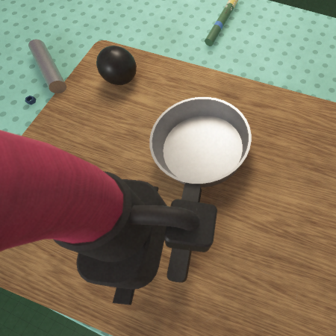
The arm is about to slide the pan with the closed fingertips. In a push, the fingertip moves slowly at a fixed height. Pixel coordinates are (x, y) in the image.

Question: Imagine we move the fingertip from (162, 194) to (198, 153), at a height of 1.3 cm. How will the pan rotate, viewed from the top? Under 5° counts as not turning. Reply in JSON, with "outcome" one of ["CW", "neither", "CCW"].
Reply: {"outcome": "neither"}
